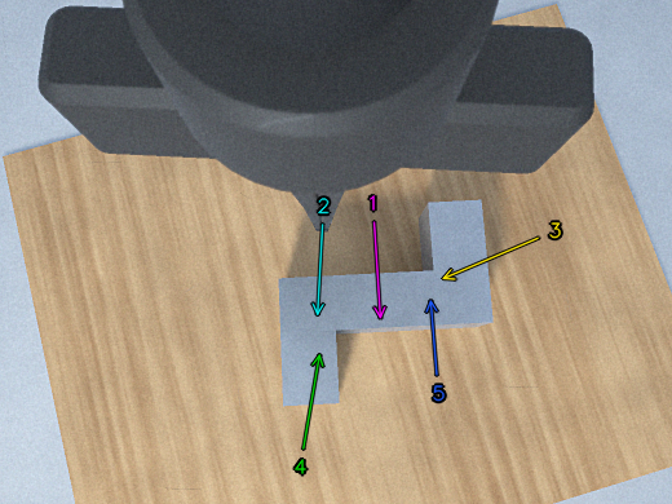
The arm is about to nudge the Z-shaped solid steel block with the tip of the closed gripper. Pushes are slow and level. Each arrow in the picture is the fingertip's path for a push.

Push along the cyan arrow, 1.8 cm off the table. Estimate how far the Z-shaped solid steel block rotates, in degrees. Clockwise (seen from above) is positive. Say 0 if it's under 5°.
-18
